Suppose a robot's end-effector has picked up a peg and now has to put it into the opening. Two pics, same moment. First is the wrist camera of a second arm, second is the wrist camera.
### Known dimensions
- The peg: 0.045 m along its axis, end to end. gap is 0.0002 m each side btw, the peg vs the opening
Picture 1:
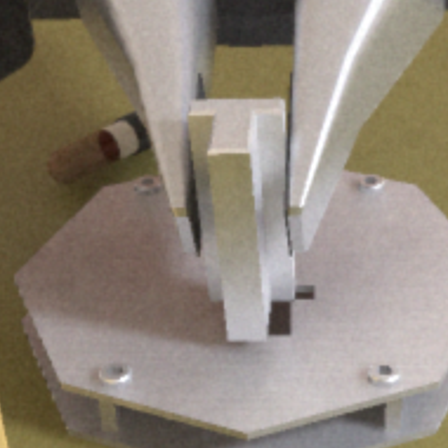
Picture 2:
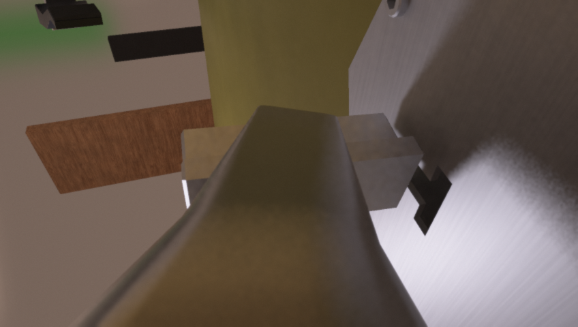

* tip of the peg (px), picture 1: [250, 314]
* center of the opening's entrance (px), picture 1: [272, 310]
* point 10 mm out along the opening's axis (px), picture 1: [271, 269]
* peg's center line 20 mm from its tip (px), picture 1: [243, 235]
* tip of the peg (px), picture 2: [395, 152]
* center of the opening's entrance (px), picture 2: [415, 181]
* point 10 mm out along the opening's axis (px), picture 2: [374, 190]
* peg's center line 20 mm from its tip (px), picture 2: [307, 161]
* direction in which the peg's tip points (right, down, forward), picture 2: [0.97, -0.11, 0.20]
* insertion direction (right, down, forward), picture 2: [0.96, -0.19, 0.23]
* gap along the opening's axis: 3.0 mm
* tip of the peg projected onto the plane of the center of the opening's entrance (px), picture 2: [407, 149]
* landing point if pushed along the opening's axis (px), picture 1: [251, 326]

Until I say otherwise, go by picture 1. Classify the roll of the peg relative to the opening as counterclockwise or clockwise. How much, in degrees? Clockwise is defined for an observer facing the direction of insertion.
3° clockwise

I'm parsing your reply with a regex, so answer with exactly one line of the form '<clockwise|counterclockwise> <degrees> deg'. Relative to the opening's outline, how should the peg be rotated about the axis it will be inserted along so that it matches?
counterclockwise 3 deg

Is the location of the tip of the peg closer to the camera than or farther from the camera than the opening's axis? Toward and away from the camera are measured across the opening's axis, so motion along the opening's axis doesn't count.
closer

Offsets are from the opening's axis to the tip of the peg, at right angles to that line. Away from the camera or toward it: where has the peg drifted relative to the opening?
Toward it

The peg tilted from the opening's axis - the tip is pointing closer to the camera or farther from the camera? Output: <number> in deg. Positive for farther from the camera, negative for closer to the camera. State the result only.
4

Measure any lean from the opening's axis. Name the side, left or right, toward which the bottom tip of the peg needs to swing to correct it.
left

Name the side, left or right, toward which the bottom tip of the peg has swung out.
right

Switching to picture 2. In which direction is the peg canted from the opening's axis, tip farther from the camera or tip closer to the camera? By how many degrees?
1° closer
